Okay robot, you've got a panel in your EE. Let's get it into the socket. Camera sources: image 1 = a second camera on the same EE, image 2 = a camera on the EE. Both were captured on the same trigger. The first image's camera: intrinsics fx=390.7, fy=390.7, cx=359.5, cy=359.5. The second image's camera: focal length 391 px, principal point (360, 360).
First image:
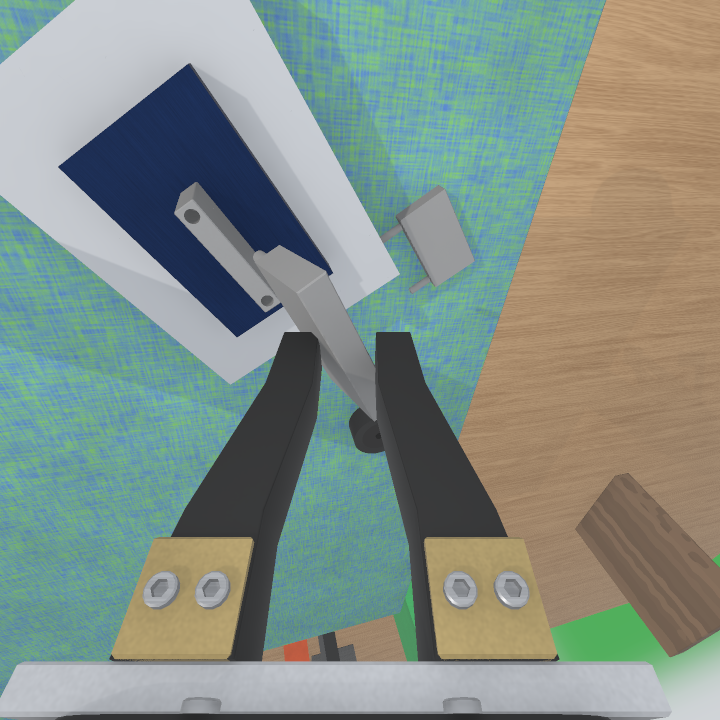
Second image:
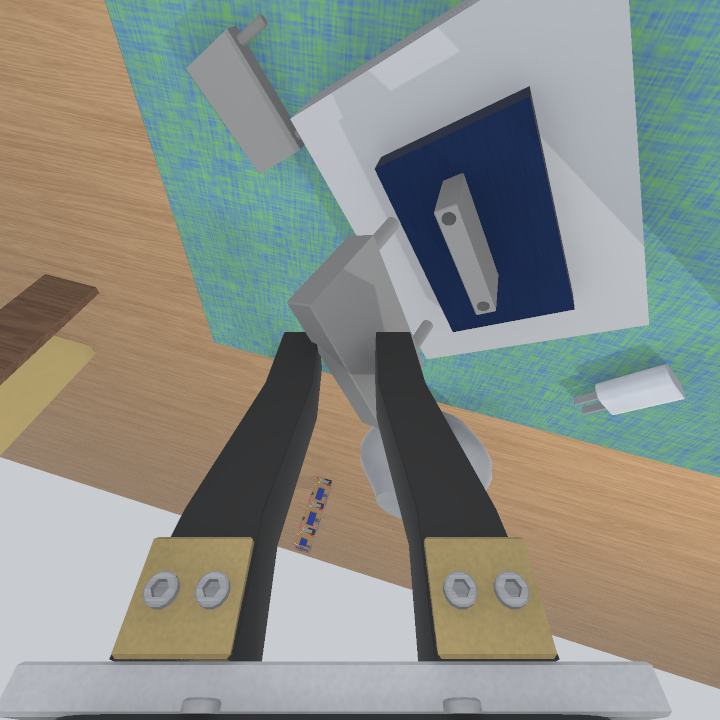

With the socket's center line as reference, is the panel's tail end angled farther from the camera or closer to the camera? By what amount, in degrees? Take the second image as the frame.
farther, 7°

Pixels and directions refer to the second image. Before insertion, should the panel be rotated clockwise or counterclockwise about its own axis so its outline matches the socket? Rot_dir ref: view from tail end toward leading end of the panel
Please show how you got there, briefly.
Across its leading end, its midline runs from (391, 216) to (429, 327)
Matched to the socket, that would run from (384, 217) to (436, 328)
So it's rolled about 7° clockwise
Answer: counterclockwise

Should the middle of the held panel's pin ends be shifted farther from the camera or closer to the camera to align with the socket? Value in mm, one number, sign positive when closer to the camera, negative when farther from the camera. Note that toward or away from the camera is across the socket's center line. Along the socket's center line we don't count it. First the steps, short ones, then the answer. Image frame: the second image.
The second image: leading end at (413, 278), socket at (467, 266)
The first image: leading end at (290, 305), socket at (233, 262)
Let g be the gap along the axis, d the offset away from the second image's camera, and s the offset to the right in the second image
s ≈ -18.5 mm
In the second image it looks 5.7 mm out along the axis: 0.57 g + 0.81 d + 0.08 s = 5.7
In the first image it looks 14.7 mm out along the axis: 0.39 g - 0.91 d + 0.13 s = 14.7
Solving: g = 24.4 mm, d = -8.3 mm
Answer: -8.3

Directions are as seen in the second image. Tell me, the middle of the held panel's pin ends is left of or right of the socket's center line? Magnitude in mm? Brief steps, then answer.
Leading end at (413, 278), socket at (467, 266)
Gap along the axis ≈ 24.2 mm
Pushed straight in, it lands at (424, 240)
Its miss has a component of 47.9 px left
Scale that way ≈ 2.59 px/mm
Offset = 47.9 / 2.59 = 18.5 mm
Answer: left, 18.5 mm

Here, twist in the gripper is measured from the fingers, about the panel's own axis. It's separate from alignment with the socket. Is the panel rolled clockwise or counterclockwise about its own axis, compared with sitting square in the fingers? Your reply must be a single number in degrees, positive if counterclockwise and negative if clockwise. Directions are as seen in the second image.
25

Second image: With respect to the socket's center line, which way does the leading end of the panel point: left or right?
right
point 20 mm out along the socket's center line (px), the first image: (234, 285)
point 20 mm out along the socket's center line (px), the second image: (462, 298)
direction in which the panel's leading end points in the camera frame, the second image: [0.53, -0.72, 0.46]
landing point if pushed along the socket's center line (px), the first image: (282, 277)

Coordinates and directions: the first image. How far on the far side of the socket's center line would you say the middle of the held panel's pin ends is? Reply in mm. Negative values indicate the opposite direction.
8.4

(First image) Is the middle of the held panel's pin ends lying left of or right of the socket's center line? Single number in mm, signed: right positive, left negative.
18.5
